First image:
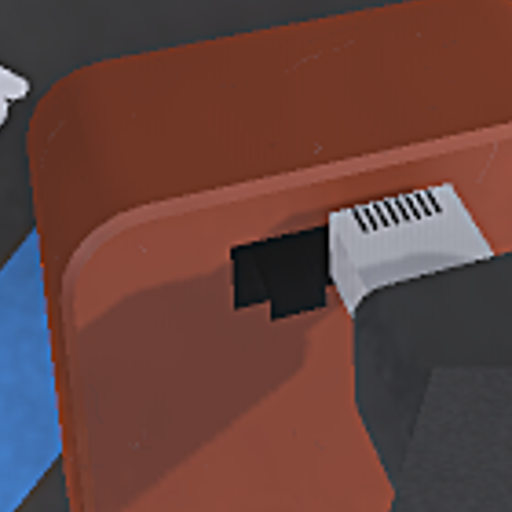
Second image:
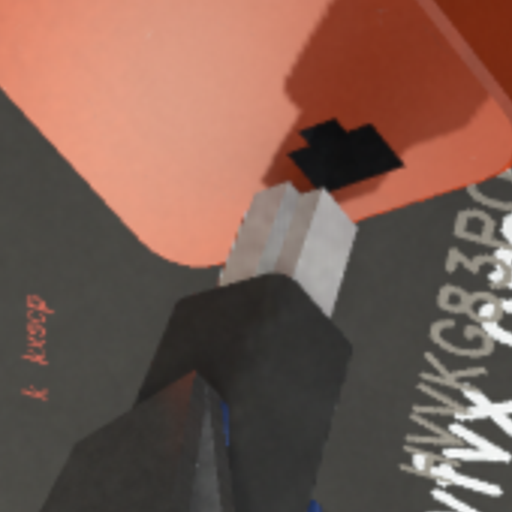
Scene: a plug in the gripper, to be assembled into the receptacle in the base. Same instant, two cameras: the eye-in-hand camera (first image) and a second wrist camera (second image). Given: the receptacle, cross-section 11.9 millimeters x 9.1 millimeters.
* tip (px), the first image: (390, 227)
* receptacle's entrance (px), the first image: (296, 263)
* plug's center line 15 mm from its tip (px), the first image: (446, 330)
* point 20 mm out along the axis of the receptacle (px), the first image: (357, 409)
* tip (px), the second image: (300, 218)
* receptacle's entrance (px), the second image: (345, 159)
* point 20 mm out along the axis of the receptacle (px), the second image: (302, 300)
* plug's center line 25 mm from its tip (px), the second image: (235, 404)
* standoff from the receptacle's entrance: 3 mm
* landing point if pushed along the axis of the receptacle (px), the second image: (306, 201)
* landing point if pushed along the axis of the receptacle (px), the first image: (381, 210)

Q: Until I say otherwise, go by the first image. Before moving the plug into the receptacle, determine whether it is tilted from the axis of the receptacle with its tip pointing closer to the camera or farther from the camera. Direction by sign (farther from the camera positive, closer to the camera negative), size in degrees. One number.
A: -1

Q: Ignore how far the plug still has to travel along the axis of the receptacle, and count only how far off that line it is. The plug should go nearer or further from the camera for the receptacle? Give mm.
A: Further, 1 mm.

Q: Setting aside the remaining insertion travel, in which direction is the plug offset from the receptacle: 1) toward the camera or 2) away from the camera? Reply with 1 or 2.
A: 1

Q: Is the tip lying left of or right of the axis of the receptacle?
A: right

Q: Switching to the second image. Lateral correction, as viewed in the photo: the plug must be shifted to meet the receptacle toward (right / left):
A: Right
